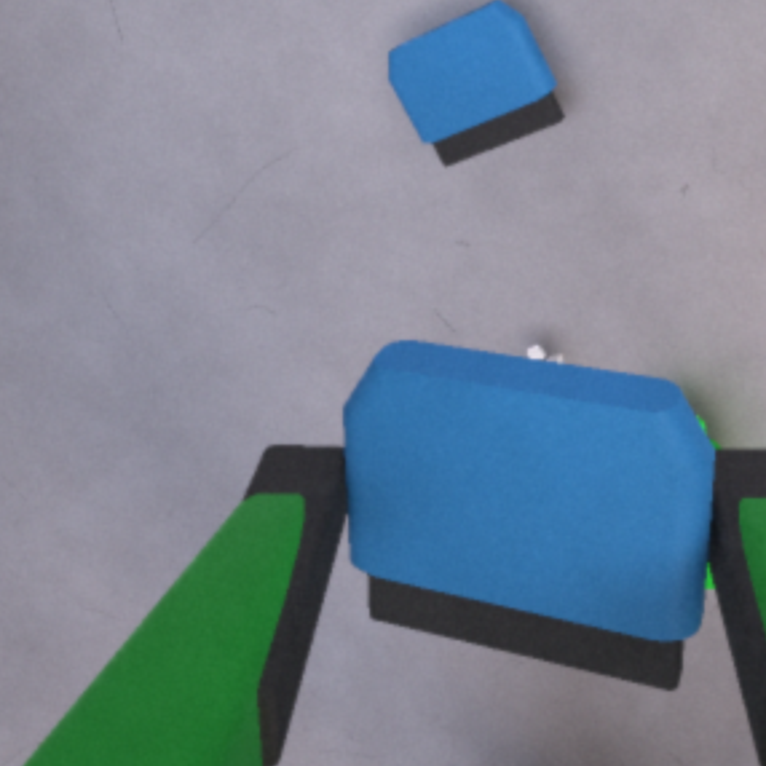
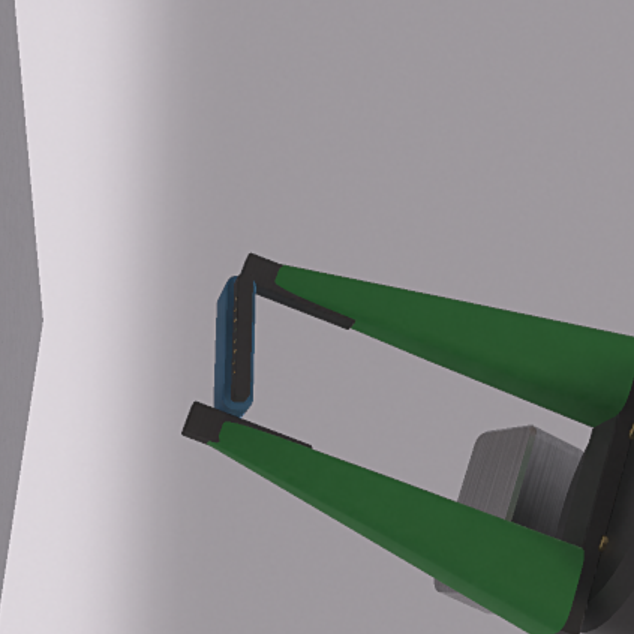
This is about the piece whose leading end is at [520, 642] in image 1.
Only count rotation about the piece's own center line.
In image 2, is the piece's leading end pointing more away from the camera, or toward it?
toward

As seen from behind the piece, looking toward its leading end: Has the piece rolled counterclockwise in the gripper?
no
